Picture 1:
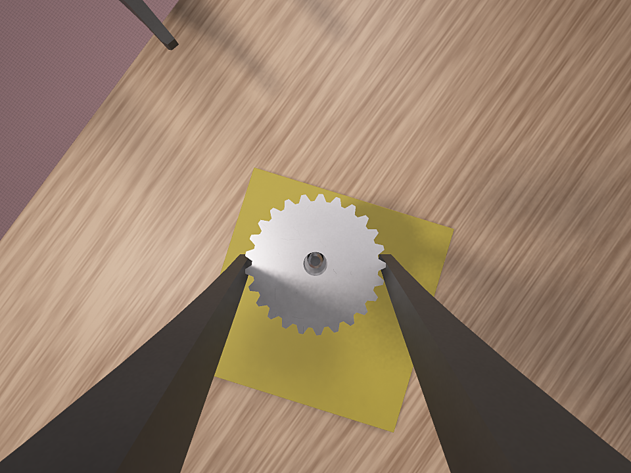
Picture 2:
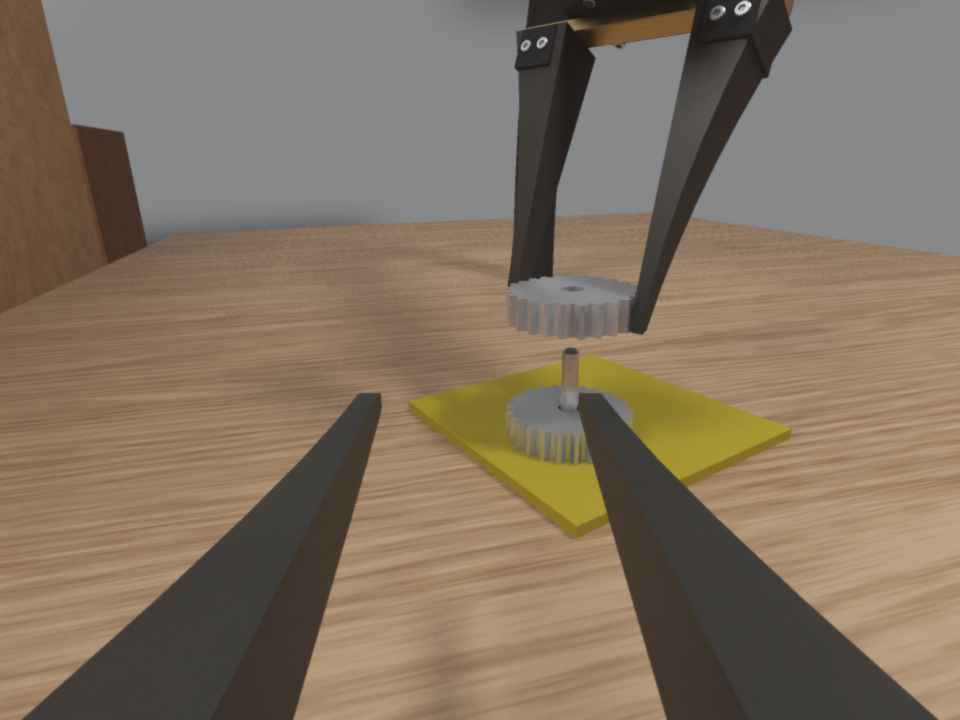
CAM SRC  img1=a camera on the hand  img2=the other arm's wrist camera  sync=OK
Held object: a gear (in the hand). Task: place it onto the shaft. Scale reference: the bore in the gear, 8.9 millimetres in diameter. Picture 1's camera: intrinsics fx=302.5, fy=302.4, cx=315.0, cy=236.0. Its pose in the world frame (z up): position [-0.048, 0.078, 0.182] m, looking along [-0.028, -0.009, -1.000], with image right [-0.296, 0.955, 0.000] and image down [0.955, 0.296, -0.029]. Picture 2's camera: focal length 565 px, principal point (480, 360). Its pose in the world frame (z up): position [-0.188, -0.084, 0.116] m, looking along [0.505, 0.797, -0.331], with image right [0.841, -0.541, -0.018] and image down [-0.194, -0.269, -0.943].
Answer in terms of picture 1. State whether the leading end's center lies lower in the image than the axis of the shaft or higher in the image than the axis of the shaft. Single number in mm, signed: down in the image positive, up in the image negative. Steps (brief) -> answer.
Leading end at (315, 262), shaft at (315, 261)
Gap along the axis ≈ 12.4 mm
Pushed straight on, it lands at (315, 260)
Its miss has a component of 0.1 px up in the image
Scale that way ≈ 2.2 px/mm
Offset = 0.1 / 2.2 = 0.0 mm
=> 0.0

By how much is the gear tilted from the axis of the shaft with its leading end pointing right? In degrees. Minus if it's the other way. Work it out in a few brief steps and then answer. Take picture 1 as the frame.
Leading end at (315, 262)
10 mm back along its center line: (315, 263)
If it were straight, that would be at (315, 263)
The difference has a component of 0.0 px right
At about 2.62 px/mm, that's 0.0 / 2.62 = 0.0 mm
Its tail end leans asin(0.0 / 10) = 0° that way
=> 0
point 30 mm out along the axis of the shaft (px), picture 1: (315, 265)
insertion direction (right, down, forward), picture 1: [0.00, 0.03, 1.00]
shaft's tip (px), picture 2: (570, 349)
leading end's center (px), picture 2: (571, 319)
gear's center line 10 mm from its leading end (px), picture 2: (572, 294)
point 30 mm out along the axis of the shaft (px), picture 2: (573, 275)
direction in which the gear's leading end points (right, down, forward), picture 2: [0.03, 0.94, 0.34]
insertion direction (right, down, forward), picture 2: [0.02, 0.94, 0.33]
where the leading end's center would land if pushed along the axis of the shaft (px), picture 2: (570, 349)
